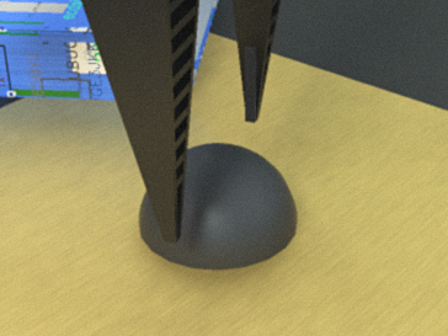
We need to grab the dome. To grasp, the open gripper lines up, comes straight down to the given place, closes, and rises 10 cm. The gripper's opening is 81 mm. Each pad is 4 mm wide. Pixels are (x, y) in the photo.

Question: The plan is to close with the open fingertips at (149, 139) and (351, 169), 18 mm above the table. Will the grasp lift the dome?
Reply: No.
